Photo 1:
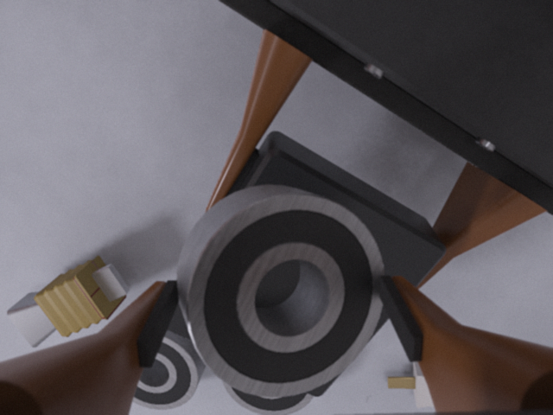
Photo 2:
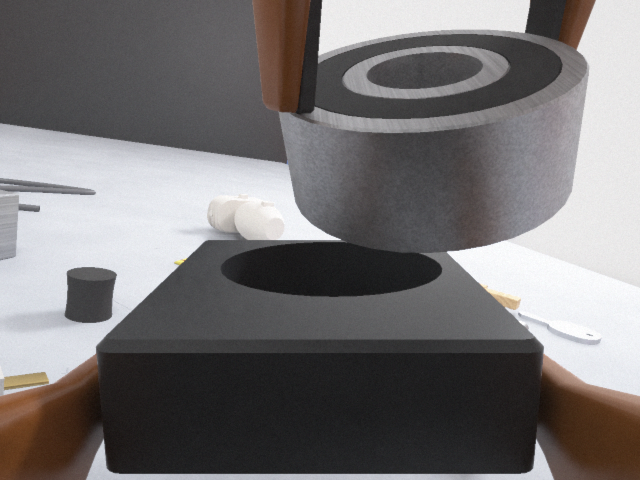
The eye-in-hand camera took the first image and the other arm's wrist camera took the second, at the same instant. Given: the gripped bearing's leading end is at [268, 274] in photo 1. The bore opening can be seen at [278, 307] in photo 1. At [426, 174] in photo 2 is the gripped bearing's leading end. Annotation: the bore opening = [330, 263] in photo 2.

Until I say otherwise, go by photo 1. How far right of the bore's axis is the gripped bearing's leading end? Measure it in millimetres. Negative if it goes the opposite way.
-2.6
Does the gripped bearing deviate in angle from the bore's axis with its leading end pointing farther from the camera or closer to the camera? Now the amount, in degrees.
farther, 15 degrees
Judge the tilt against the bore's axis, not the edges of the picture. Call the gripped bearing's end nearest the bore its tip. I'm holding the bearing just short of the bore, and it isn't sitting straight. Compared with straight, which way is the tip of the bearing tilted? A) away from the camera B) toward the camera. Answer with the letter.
A
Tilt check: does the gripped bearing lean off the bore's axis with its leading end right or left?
left
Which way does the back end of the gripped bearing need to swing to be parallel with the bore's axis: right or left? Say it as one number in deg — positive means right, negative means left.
-18
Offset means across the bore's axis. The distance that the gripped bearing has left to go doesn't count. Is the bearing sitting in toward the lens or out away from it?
in
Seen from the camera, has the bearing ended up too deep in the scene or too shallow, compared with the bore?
Too shallow
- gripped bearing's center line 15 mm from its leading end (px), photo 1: [291, 296]
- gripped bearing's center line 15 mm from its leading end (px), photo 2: [423, 77]
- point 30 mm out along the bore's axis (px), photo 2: [331, 103]
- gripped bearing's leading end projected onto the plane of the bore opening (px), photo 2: [421, 291]
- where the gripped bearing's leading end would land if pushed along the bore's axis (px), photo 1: [268, 235]
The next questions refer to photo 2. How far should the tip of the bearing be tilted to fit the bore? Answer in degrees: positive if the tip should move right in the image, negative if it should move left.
-5°
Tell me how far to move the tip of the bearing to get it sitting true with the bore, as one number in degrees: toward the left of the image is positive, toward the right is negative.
5°
